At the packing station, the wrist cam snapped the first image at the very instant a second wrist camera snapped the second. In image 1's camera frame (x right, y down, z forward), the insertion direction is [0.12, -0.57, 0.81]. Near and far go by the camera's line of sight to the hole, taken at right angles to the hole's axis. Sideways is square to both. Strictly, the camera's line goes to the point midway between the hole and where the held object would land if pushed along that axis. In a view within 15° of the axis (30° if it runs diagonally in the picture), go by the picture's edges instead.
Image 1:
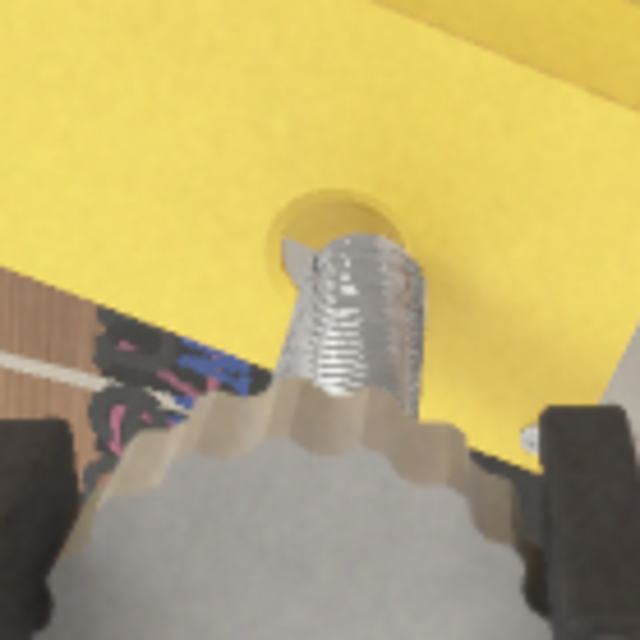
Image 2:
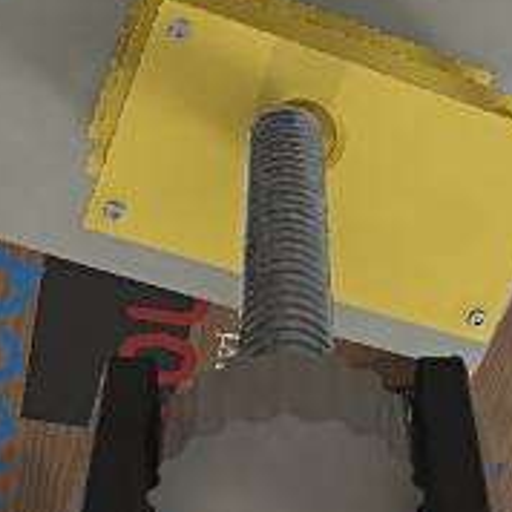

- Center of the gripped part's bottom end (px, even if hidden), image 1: (364, 291)
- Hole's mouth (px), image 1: (343, 263)
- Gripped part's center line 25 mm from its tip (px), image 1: (353, 352)
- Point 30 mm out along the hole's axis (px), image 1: (291, 383)
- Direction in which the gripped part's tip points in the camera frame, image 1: [-0.03, -0.39, 0.92]
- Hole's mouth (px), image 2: (298, 138)
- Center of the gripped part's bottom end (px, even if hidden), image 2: (286, 136)
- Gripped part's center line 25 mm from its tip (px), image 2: (286, 201)
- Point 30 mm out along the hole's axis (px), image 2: (324, 187)
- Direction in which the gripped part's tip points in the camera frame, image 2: [0.00, -0.52, 0.85]
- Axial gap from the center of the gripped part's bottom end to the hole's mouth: 0.004 m
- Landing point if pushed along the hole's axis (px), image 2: (283, 130)
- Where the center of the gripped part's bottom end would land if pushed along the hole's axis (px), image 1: (370, 277)
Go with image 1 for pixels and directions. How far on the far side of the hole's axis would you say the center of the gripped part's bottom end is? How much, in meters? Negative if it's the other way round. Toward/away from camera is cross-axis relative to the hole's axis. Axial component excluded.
0.000
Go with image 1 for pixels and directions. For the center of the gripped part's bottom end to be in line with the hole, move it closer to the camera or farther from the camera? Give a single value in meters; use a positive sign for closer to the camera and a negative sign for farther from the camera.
0.000
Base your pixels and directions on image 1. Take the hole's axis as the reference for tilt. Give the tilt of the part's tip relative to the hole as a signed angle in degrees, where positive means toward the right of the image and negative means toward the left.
-3°
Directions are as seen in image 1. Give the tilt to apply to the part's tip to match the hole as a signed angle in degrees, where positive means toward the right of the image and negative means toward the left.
+3°
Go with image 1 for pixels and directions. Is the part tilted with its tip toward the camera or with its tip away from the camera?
It's tilted 14° with its tip away from the camera.
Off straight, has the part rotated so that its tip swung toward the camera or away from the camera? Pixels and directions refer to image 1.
Away from the camera
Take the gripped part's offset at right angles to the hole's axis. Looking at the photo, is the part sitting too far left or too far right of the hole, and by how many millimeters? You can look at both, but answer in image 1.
Too far right, 4 mm
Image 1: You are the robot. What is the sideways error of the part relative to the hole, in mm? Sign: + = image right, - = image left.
+4 mm
